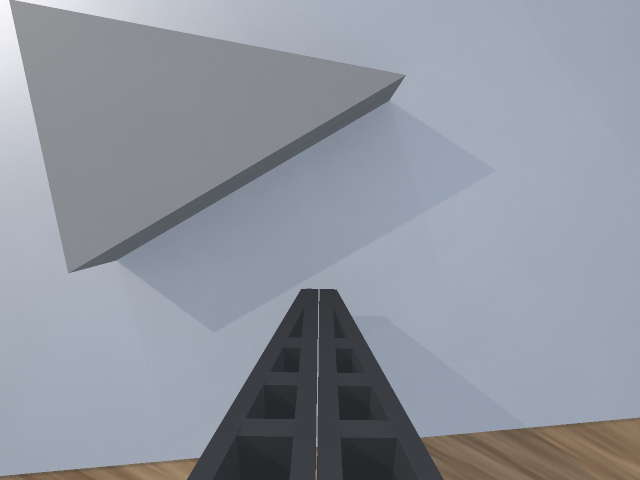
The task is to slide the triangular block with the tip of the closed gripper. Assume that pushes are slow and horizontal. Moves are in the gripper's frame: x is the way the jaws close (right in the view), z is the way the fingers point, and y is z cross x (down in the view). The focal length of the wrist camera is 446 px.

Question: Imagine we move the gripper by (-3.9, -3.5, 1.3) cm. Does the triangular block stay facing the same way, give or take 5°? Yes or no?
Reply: No

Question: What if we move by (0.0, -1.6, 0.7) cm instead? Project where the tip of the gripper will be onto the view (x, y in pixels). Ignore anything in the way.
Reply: (319, 221)

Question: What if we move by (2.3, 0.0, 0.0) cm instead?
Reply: (429, 306)
